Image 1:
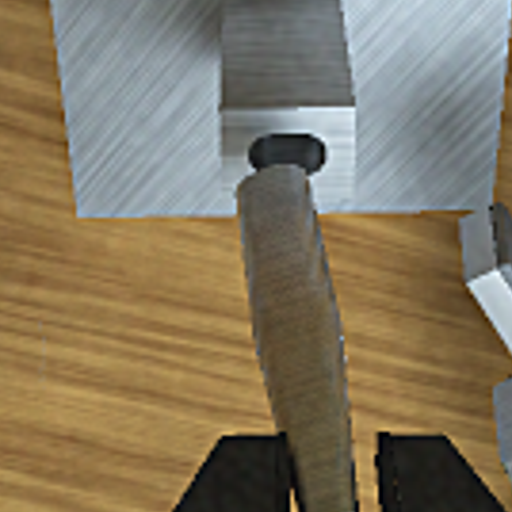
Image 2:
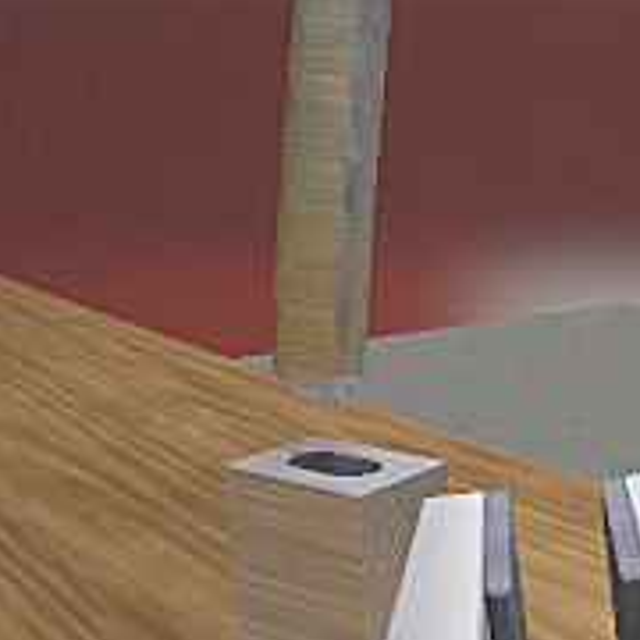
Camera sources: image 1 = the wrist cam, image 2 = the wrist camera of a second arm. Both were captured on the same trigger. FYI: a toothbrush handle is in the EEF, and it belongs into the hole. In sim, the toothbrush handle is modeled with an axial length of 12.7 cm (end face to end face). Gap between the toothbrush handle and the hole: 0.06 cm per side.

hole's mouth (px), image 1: (287, 155)
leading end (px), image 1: (270, 178)
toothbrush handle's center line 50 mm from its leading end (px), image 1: (297, 332)
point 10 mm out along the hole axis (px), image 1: (288, 182)
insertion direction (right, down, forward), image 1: [0.00, -0.62, 0.78]
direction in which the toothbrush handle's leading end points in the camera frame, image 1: [-0.07, -0.59, 0.80]
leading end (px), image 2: (316, 395)
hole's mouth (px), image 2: (334, 463)
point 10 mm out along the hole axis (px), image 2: (331, 392)
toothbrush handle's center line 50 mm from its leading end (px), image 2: (340, 26)
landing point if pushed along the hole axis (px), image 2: (318, 459)
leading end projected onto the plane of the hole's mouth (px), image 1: (270, 154)

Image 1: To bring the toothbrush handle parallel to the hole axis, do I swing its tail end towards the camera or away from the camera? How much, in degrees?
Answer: away, 2°

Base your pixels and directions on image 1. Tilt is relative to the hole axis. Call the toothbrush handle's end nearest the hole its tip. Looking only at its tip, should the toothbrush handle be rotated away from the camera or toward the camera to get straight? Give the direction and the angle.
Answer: Toward the camera, 2°

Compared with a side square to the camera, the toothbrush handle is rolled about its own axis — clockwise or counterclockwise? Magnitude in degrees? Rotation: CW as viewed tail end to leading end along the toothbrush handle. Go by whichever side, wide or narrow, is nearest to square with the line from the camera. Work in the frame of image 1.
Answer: counterclockwise, 9°

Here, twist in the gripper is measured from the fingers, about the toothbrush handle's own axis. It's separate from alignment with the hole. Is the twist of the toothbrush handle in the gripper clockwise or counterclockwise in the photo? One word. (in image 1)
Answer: counterclockwise

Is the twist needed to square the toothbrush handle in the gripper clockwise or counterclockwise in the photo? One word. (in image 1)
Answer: clockwise

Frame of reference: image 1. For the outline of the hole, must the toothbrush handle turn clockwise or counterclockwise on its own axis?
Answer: clockwise

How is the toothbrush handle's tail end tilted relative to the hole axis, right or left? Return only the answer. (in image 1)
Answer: right

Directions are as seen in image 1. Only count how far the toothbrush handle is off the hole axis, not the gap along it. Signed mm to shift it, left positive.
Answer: -3.2 mm

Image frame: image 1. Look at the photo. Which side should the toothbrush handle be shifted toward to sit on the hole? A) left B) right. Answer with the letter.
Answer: B
